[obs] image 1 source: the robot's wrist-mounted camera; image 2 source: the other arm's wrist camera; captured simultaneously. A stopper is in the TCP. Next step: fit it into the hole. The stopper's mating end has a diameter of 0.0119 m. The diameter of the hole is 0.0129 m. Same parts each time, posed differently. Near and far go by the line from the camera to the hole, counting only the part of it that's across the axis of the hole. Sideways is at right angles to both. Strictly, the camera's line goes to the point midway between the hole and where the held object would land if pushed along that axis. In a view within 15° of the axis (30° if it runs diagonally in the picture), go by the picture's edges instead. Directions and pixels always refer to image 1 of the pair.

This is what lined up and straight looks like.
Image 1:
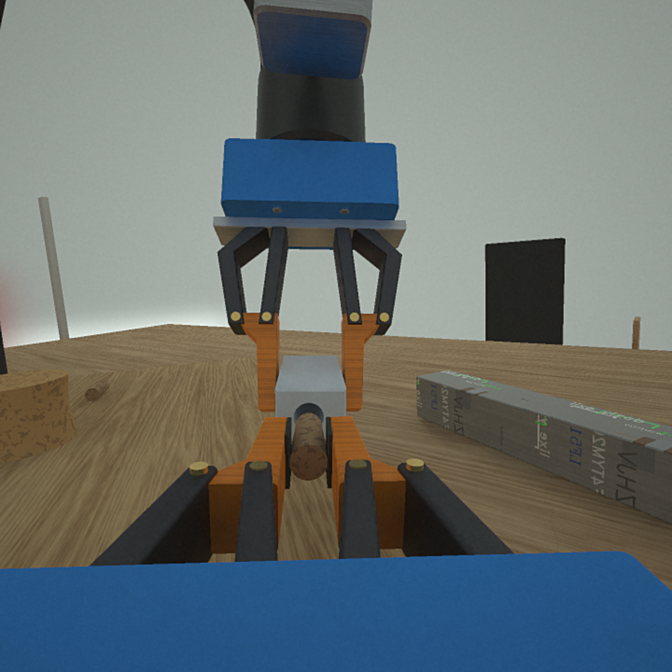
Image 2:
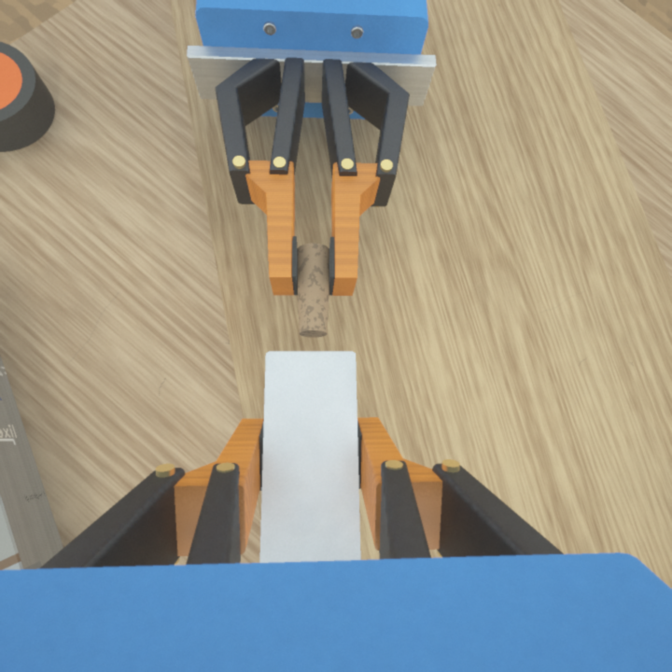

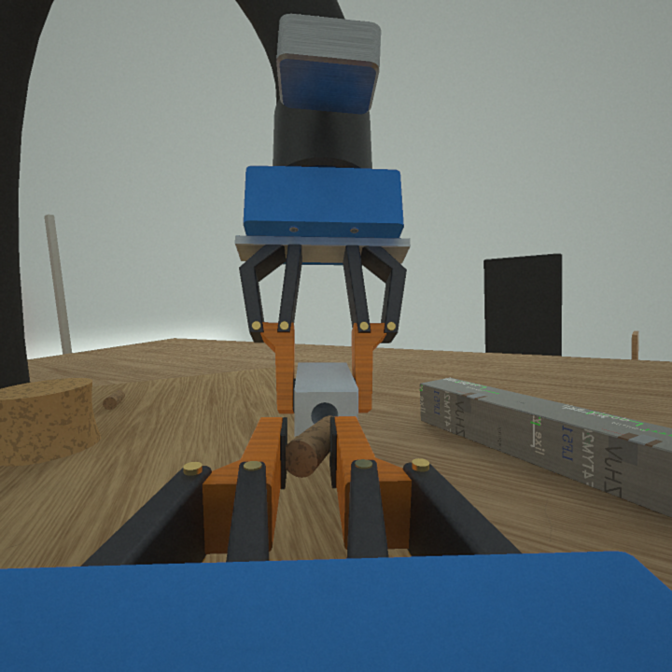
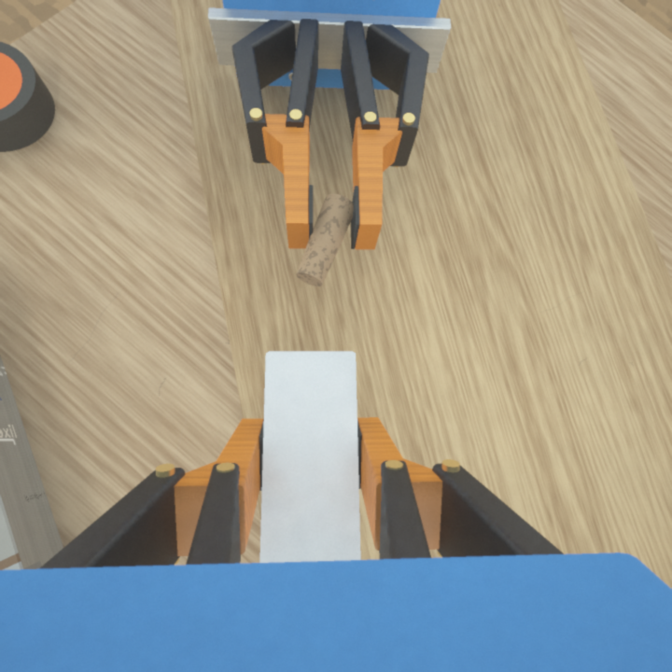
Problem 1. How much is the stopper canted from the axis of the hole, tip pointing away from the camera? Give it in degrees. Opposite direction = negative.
4

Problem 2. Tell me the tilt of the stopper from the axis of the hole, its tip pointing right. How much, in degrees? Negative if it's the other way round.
21

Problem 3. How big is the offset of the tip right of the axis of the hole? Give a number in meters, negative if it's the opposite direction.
0.0020

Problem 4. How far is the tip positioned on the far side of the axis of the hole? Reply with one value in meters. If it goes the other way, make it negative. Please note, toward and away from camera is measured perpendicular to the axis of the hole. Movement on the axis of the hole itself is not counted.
-0.0038
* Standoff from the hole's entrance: 0.0289 m

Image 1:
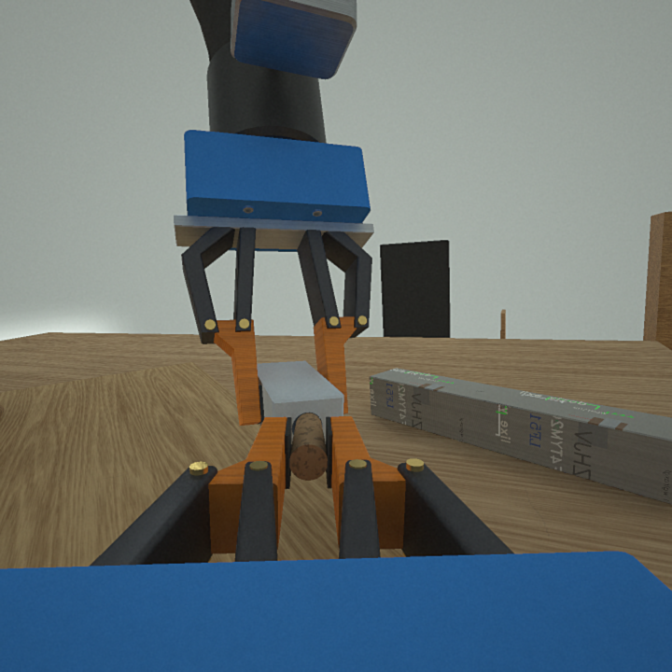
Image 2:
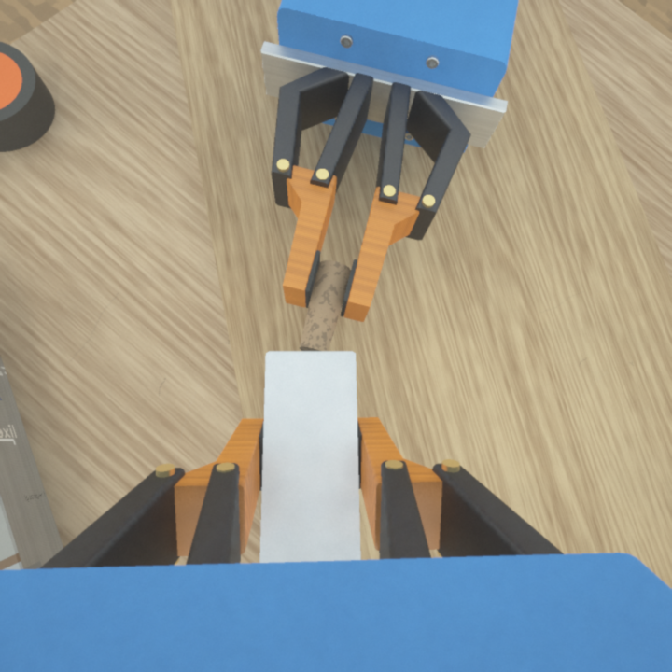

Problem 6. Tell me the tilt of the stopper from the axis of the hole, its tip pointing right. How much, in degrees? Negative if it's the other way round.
14

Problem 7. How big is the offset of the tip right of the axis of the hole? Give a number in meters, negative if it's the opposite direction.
0.0001

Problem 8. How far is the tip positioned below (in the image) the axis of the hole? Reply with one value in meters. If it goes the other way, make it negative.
-0.0017
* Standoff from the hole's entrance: 0.0020 m

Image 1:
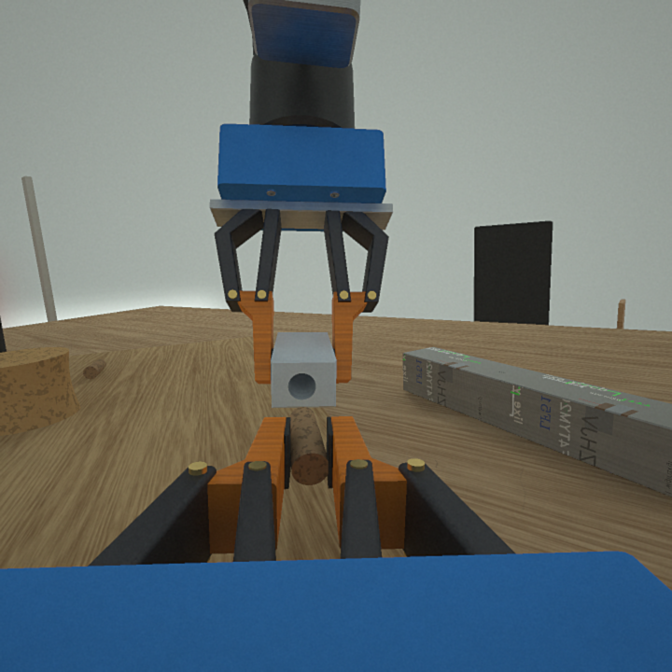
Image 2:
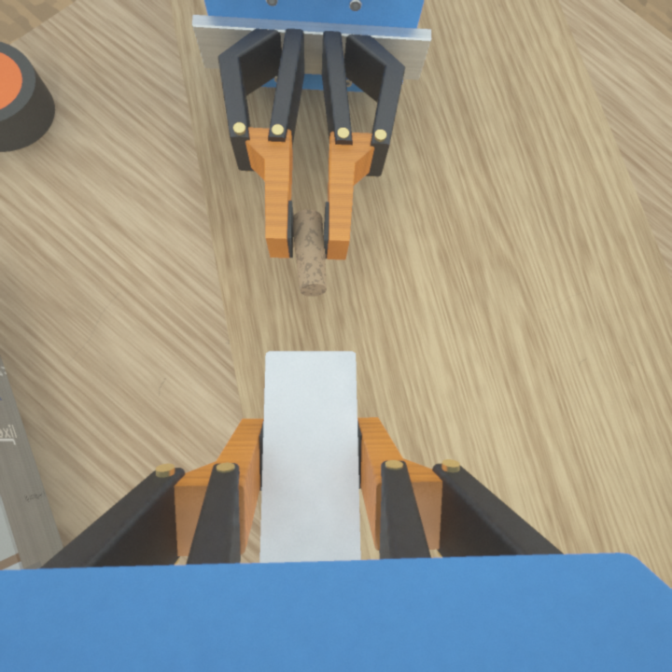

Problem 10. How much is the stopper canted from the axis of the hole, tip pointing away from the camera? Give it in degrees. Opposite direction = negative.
-8

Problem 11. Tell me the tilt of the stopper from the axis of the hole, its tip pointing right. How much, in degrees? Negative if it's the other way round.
-4

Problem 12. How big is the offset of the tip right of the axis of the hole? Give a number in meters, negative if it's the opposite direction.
-0.0001

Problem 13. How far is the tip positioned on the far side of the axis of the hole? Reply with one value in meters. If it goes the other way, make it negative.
0.0041
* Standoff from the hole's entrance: 0.0278 m

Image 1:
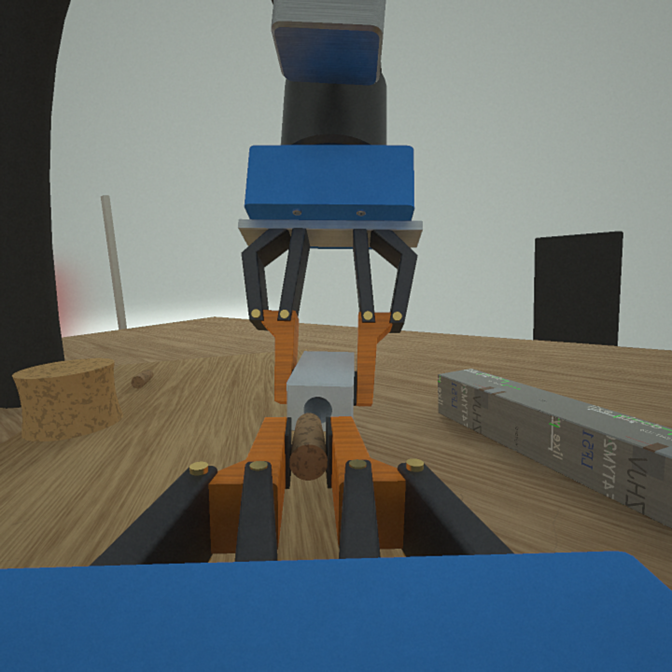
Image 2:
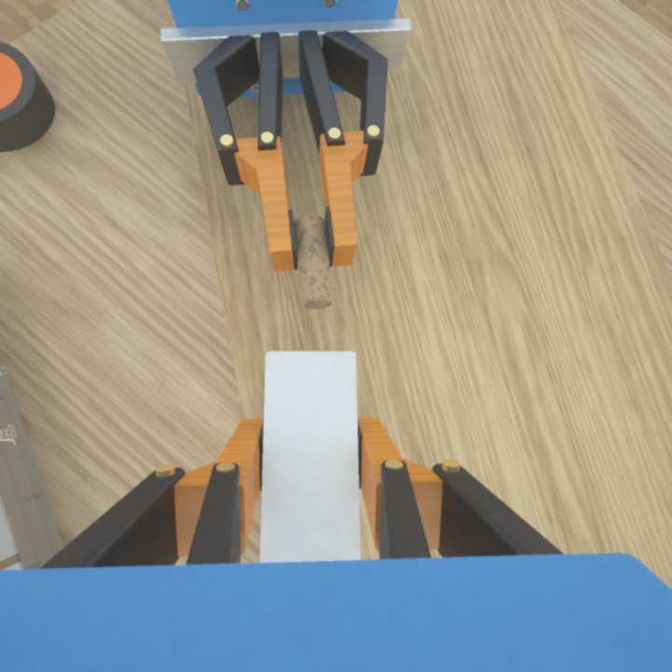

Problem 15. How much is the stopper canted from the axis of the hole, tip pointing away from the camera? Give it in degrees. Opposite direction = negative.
2

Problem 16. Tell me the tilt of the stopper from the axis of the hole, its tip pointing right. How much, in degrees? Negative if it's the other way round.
-6

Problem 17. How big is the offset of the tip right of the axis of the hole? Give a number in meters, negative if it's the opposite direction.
-0.0021

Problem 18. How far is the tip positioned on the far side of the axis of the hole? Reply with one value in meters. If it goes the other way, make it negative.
-0.0005
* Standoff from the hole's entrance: 0.0202 m

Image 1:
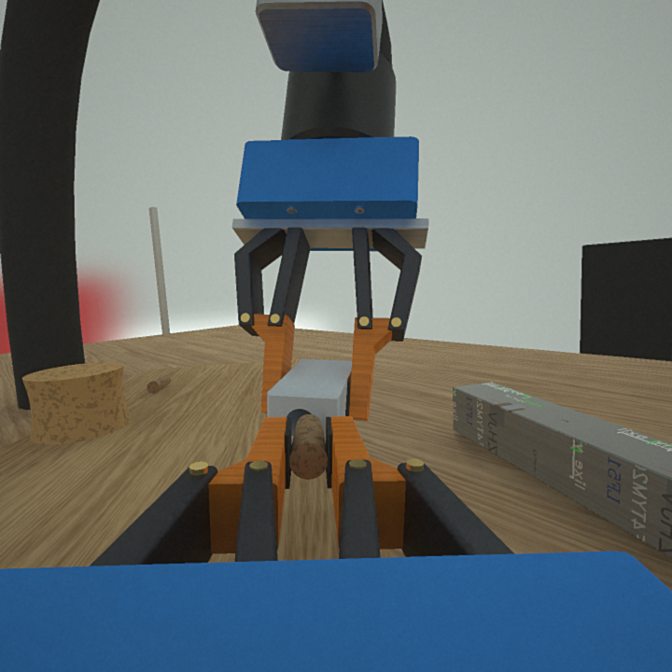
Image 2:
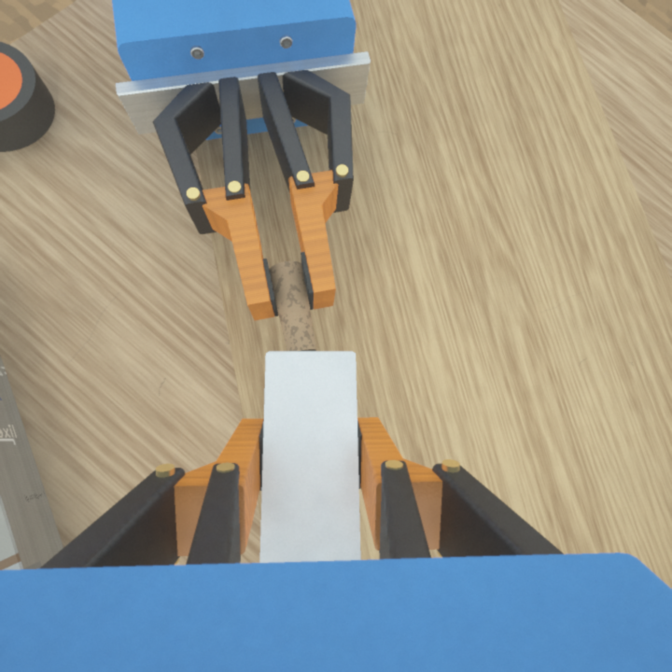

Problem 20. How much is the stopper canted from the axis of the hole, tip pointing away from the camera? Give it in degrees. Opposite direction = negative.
7

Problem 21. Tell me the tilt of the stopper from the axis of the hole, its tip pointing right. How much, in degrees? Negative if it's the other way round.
-9

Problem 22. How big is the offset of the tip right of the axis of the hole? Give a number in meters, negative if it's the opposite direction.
0.0035
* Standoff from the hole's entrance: 0.0020 m
